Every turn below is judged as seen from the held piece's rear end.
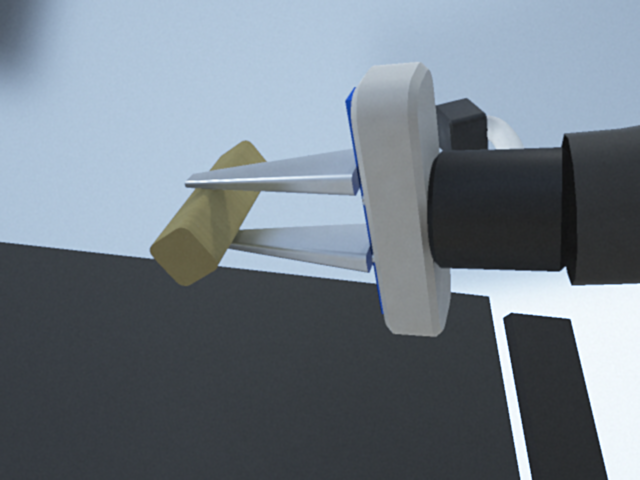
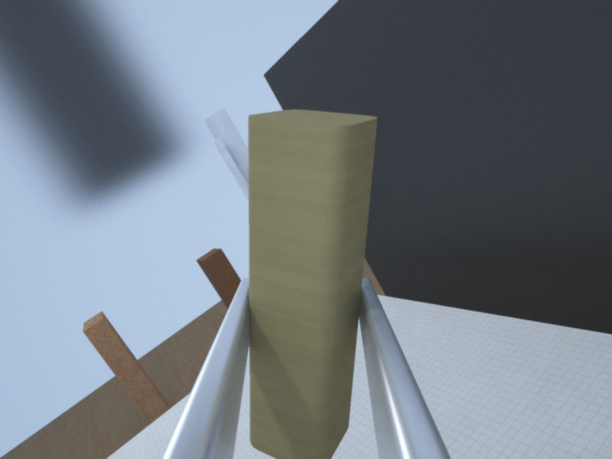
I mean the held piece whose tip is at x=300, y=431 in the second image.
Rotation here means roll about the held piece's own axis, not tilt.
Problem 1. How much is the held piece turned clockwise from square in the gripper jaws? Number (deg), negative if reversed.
+27.1

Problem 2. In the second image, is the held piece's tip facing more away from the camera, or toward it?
Away
